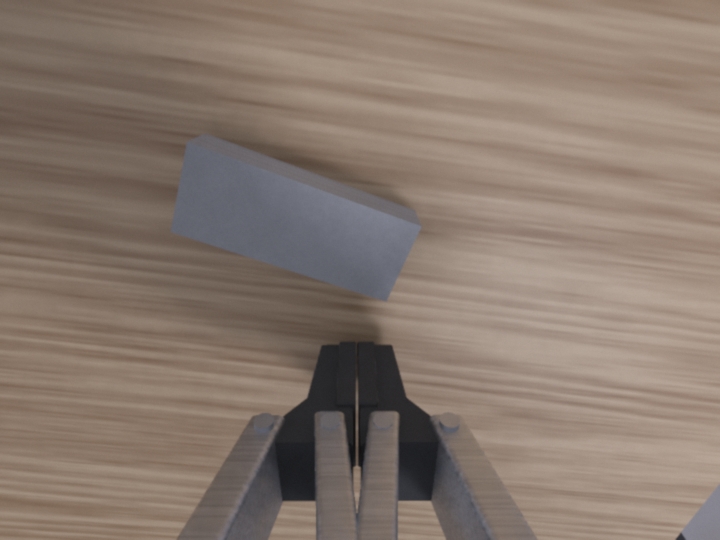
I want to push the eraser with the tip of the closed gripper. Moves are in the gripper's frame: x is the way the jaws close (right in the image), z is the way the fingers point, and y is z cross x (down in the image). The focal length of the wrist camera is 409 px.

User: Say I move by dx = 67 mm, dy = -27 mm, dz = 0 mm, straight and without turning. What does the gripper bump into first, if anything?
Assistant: Nothing

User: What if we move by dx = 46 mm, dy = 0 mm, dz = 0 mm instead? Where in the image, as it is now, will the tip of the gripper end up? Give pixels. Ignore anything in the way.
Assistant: (506, 371)

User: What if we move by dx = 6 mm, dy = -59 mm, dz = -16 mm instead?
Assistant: (385, 203)
